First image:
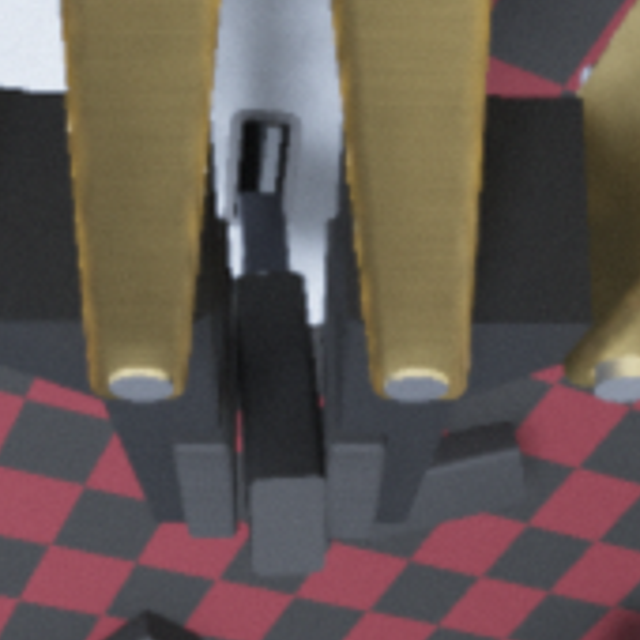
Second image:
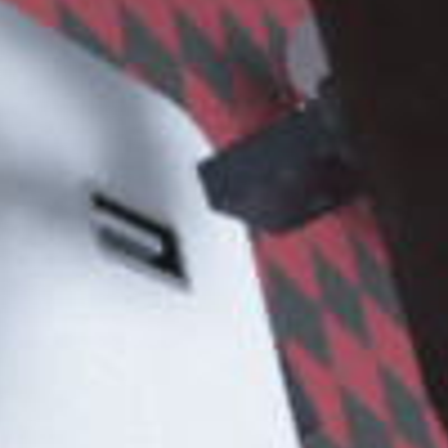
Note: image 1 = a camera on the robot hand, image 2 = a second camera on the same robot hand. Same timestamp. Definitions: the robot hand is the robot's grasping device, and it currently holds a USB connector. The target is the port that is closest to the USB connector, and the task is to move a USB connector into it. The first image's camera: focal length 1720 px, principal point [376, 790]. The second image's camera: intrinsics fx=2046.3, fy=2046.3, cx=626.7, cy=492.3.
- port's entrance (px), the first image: [261, 171]
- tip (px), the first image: [261, 239]
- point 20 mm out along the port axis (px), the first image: [261, 308]
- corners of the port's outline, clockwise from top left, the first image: [241, 117], [291, 122], [280, 222], [233, 218]
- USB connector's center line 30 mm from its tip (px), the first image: [282, 463]
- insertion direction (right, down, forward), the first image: [-0.04, -0.85, 0.52]
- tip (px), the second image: [236, 202]
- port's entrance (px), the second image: [139, 237]
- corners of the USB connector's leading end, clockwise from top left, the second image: [191, 162], [262, 192], [279, 240], [209, 213]
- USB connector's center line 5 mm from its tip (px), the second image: [288, 176]
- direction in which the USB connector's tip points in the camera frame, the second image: [-0.89, 0.39, 0.26]
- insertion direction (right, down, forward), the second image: [-0.90, 0.33, 0.27]
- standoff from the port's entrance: 9 mm
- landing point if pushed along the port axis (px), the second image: [147, 241]
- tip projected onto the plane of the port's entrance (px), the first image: [260, 181]
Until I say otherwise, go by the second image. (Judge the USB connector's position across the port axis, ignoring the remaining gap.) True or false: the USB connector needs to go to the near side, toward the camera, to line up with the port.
True
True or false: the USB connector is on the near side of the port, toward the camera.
False
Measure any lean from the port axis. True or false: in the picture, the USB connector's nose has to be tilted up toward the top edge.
True
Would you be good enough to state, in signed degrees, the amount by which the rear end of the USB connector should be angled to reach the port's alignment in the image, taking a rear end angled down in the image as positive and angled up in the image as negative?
+3°
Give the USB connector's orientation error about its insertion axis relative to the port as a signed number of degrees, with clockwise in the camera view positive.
-6°
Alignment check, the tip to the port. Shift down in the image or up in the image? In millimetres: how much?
up, 1 mm
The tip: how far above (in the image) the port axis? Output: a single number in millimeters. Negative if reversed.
-1
